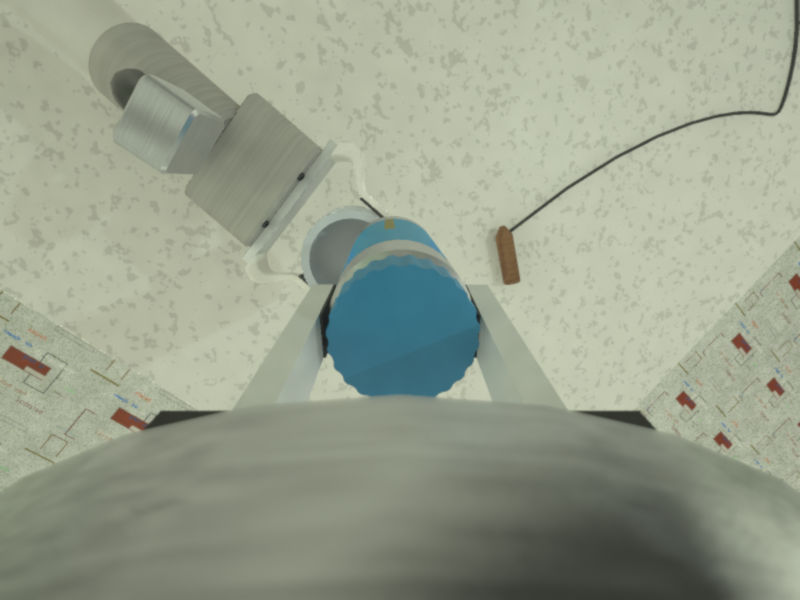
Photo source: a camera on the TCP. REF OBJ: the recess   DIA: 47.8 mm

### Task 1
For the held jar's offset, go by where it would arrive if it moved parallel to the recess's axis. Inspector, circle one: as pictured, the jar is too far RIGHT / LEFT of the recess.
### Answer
Right
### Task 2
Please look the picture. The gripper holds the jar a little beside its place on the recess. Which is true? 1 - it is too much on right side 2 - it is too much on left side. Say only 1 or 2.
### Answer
1
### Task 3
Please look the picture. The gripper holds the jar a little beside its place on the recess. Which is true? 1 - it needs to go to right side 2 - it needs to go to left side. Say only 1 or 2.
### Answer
2
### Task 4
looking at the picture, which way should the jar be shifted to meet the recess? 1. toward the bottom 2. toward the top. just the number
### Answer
1
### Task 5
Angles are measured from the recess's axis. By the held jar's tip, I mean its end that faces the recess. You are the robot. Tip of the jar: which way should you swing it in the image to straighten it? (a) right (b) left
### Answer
b
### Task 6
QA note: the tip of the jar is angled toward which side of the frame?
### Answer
Right
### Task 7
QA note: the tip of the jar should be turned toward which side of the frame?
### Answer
Left
